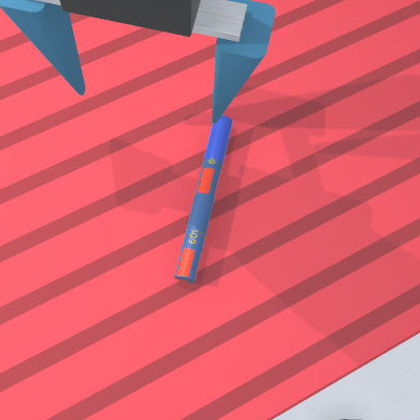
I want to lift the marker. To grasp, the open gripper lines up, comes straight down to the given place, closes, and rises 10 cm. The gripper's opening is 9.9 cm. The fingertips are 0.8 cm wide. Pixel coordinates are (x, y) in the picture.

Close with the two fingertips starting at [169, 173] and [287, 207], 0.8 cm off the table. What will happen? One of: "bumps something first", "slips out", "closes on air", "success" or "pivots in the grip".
success
